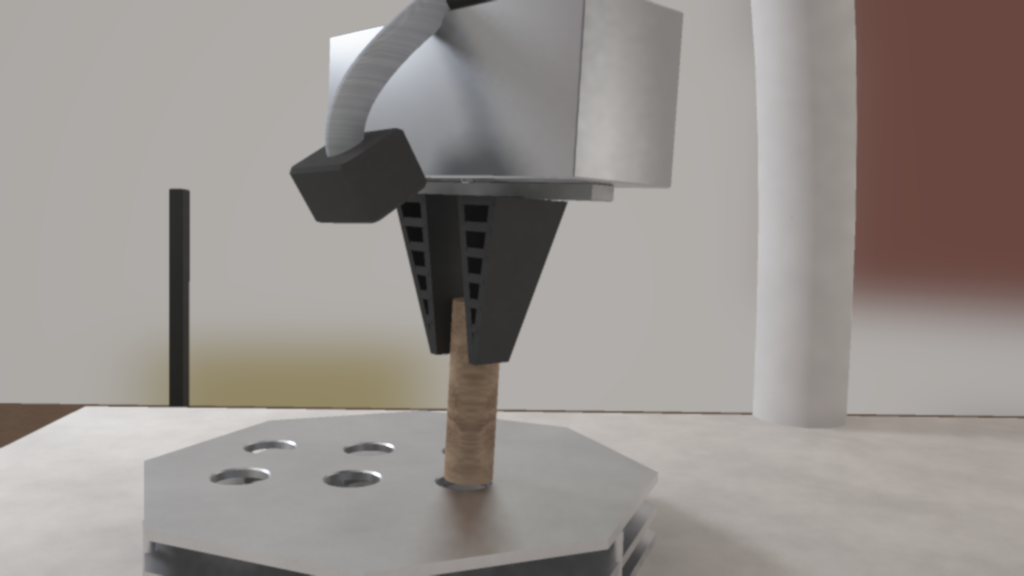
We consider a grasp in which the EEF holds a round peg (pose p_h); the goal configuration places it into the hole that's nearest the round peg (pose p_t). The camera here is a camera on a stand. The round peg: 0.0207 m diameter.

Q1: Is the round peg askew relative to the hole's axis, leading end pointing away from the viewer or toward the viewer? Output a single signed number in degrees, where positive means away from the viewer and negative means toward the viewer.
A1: 1
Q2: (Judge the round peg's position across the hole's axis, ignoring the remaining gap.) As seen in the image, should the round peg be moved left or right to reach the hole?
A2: Left
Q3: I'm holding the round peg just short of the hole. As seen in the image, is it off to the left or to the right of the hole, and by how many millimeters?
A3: To the right, 1.8 mm
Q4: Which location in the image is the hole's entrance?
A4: (464, 480)
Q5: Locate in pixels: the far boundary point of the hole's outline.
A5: (464, 472)
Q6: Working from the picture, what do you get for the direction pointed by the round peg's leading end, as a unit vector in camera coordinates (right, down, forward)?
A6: [-0.06, 0.99, 0.09]
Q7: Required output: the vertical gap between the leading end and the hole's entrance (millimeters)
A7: 1.7 mm
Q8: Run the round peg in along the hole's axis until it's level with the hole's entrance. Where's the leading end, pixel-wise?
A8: (468, 481)
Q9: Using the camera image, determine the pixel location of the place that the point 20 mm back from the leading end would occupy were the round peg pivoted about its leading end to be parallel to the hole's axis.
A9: (469, 430)
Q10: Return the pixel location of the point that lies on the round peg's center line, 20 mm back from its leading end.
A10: (470, 430)
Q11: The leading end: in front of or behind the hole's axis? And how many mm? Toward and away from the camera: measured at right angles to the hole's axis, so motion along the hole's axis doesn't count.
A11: In front, 0.2 mm
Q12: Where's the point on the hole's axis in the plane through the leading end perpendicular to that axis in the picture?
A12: (464, 476)
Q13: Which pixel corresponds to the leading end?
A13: (468, 477)
